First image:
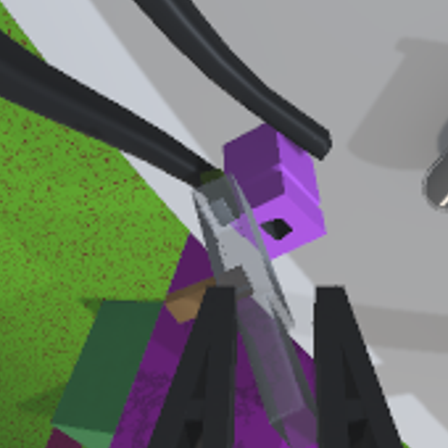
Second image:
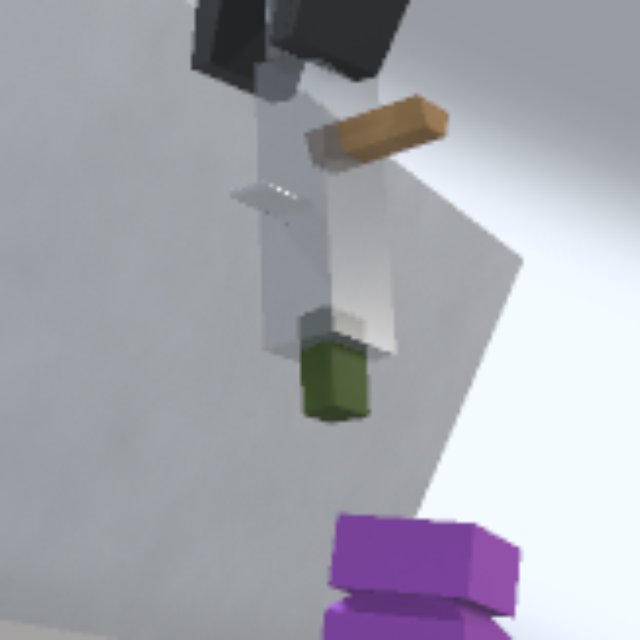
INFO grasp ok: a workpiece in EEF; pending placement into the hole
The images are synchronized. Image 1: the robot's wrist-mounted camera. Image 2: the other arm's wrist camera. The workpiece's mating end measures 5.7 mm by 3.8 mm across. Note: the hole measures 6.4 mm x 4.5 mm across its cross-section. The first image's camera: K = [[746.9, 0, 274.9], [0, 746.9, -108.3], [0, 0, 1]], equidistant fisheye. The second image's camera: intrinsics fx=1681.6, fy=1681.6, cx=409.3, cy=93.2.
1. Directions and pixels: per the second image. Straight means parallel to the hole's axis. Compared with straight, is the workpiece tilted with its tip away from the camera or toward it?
It's tilted with its tip toward the camera.
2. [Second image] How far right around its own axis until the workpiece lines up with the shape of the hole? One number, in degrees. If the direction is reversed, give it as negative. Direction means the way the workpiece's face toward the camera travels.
14
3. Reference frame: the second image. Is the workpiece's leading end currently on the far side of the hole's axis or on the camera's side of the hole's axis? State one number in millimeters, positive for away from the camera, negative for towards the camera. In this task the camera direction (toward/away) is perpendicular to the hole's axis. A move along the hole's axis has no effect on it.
-20.3
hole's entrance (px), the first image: (277, 228)
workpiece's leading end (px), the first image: (215, 180)
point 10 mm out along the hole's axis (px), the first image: (282, 268)
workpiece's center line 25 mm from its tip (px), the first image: (249, 285)
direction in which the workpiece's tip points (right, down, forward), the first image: [-0.25, -0.28, 0.93]
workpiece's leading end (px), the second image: (333, 415)
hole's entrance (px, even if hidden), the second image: (431, 531)
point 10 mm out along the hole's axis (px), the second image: (443, 423)
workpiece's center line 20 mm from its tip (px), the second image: (323, 190)
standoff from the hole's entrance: 5.8 mm
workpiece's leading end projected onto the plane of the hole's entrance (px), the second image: (324, 486)
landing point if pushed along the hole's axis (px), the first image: (214, 157)
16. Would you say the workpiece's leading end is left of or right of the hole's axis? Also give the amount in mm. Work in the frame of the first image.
10.2 mm left
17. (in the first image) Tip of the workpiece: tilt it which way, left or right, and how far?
10° to the right
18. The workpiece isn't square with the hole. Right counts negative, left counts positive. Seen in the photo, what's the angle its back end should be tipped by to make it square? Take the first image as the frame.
10°
